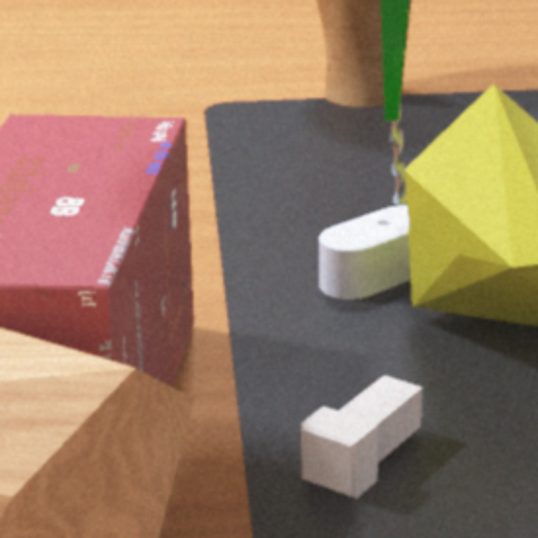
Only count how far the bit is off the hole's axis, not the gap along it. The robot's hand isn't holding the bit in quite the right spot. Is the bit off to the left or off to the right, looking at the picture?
It's off to the right.
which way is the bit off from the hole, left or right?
right
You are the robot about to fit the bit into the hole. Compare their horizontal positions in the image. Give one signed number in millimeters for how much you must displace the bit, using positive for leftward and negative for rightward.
+5.0 mm
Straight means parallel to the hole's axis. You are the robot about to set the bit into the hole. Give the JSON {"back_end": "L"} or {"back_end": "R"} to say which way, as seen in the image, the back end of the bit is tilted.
{"back_end": "L"}
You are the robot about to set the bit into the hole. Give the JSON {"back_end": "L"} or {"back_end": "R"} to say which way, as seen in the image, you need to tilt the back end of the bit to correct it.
{"back_end": "R"}
